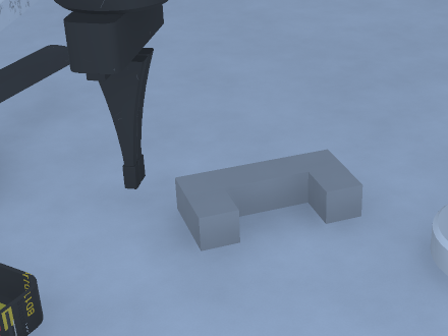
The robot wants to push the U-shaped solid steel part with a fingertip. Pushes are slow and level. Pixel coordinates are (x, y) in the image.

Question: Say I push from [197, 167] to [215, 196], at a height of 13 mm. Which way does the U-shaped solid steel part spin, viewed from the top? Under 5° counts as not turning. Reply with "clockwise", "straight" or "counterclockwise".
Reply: counterclockwise
